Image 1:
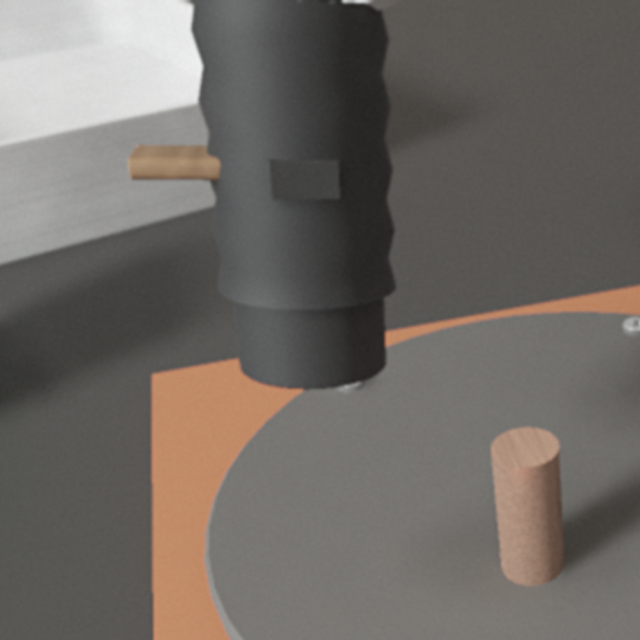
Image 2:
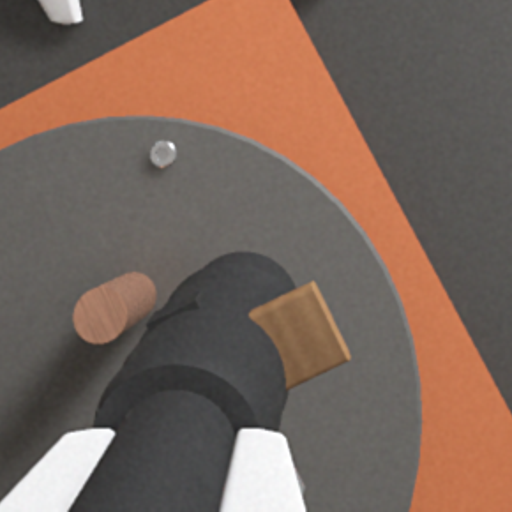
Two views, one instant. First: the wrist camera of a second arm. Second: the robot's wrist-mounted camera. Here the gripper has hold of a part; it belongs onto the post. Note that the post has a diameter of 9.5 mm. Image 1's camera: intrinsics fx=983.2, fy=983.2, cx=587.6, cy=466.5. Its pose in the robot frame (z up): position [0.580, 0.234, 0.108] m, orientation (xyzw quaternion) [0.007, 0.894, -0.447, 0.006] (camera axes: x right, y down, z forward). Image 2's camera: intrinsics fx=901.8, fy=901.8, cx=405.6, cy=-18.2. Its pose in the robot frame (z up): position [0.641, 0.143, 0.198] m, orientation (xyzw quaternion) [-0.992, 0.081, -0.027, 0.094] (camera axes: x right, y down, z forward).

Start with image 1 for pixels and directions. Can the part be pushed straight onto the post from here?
Not yet. Swing the part's rear end 6° to the left and 11° nearer to the camera, pivoting on its leading end. Move the part 26.2 mm to the right and 6.6 mm nearer to the camera. Then slide it straight on.
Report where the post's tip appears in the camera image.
[525, 446]
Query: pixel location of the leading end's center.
[314, 365]
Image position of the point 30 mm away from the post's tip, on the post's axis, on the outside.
[511, 243]
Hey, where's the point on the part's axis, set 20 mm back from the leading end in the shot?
[304, 210]
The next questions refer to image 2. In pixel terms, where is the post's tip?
[100, 315]
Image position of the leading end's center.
[243, 306]
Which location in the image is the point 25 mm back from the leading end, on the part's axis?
[210, 376]
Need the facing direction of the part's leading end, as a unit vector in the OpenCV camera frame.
[0.00, -0.02, 1.00]
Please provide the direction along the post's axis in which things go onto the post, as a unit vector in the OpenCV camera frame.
[-0.04, 0.19, 0.98]
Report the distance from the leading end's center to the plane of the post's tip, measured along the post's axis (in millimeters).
12.9
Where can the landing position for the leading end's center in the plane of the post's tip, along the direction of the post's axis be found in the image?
[253, 295]
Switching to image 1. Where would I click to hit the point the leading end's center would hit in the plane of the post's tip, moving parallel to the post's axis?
[331, 445]
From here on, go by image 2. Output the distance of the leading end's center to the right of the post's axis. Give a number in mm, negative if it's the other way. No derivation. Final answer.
26.8
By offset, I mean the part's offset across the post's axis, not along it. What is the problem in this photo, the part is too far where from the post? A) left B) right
B
